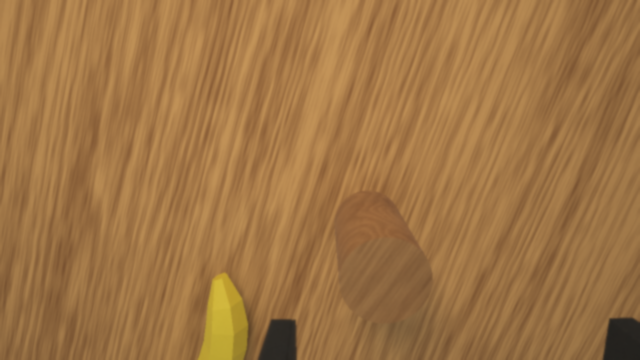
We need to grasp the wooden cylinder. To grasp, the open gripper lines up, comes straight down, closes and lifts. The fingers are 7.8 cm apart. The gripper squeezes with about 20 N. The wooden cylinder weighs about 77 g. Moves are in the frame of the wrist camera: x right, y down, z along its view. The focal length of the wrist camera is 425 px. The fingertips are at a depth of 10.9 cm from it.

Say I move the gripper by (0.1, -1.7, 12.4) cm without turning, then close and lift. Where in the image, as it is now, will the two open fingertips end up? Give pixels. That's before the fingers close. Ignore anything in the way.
(310, 233) and (453, 232)

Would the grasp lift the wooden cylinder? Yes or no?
Yes

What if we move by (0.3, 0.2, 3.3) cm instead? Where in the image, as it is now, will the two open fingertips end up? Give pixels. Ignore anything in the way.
(310, 323) and (544, 322)

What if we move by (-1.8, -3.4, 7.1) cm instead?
(263, 209) and (447, 208)
